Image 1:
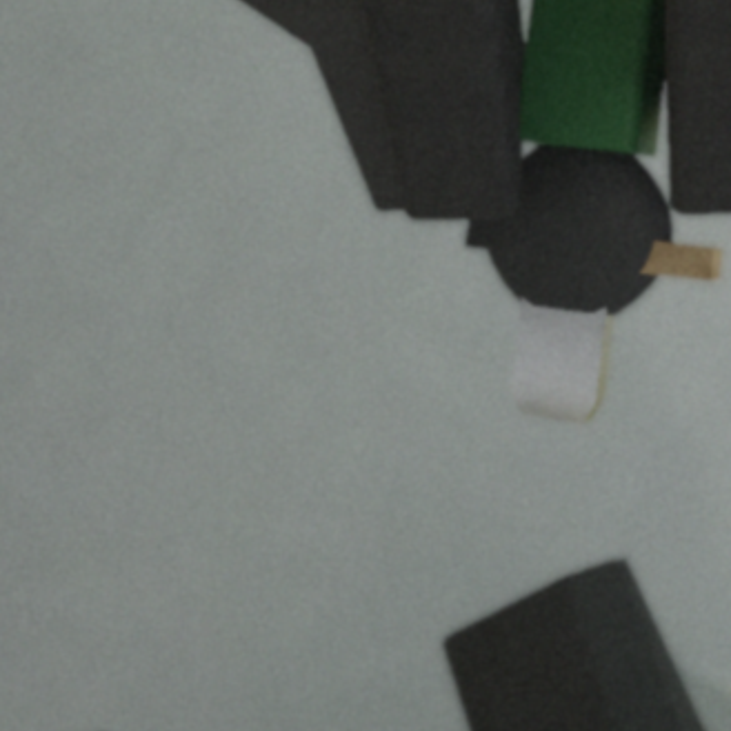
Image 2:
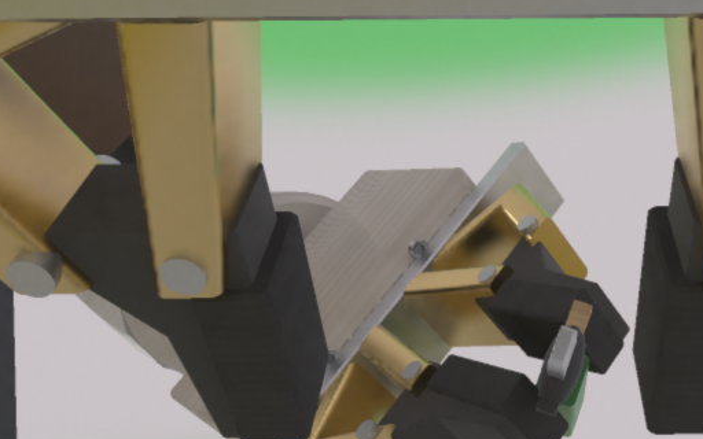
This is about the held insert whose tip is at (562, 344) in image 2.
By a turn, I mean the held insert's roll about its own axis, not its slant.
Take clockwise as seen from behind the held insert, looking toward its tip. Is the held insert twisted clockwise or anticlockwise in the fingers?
Clockwise

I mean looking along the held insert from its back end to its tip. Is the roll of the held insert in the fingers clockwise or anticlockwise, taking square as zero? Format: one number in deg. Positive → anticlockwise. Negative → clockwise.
-14

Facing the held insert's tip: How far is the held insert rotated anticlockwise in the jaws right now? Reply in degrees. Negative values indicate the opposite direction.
14

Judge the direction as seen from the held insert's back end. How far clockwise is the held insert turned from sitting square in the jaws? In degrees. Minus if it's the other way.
14
